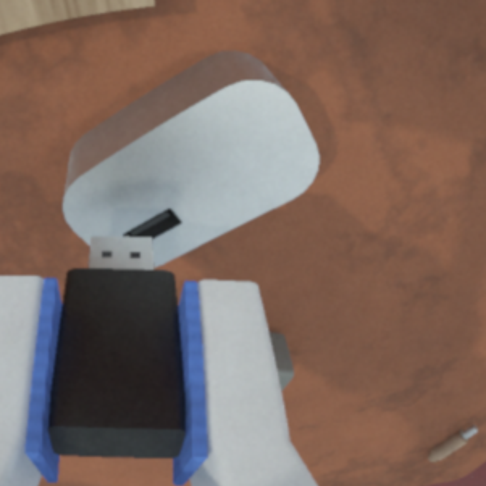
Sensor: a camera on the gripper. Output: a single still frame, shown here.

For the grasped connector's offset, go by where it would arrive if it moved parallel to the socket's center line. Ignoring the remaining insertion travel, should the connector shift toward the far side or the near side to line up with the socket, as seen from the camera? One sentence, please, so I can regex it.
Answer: It should shift toward the far side.
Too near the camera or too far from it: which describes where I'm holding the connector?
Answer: Too near the camera.
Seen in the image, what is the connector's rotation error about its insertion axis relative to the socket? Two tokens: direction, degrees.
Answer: clockwise 37
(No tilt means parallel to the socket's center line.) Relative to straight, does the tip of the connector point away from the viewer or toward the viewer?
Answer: away
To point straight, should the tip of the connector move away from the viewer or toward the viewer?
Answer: toward
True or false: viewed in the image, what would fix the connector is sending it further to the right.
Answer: True
